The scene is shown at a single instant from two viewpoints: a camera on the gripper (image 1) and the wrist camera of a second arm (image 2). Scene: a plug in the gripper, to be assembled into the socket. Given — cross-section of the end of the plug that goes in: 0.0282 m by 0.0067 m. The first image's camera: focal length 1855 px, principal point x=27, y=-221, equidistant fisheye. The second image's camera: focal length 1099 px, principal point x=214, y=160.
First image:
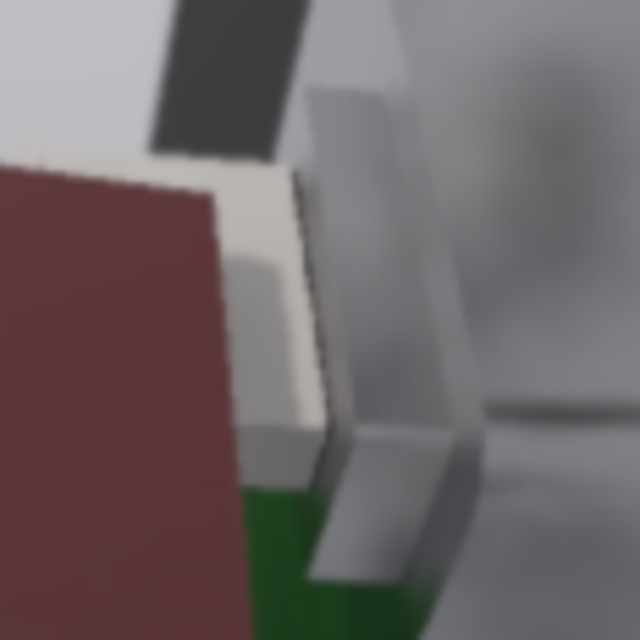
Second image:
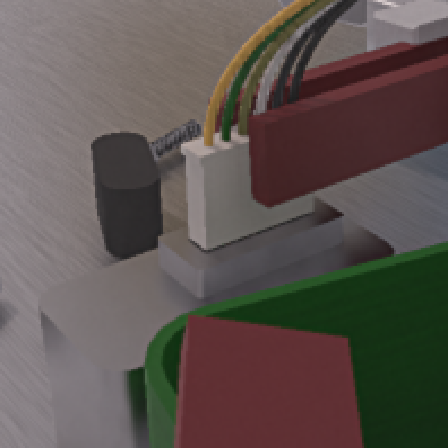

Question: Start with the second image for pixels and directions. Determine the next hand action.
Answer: It's lined up and straight, so guide it straight in.
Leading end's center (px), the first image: x=301, y=319
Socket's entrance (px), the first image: x=304, y=319
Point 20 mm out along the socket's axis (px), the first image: x=41, y=299
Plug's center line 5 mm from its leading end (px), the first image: x=237, y=315
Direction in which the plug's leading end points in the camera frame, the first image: [0.99, 0.10, 0.04]
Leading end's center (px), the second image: x=252, y=225
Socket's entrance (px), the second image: x=252, y=226
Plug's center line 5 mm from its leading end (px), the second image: x=252, y=204
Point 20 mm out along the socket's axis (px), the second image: x=250, y=143
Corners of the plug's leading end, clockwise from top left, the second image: x=188, y=238, x=294, y=200, x=313, y=212, x=206, y=251
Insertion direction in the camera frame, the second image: [0.03, 0.89, 0.45]
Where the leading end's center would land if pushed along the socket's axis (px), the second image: x=252, y=226
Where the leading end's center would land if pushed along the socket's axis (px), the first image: x=304, y=319
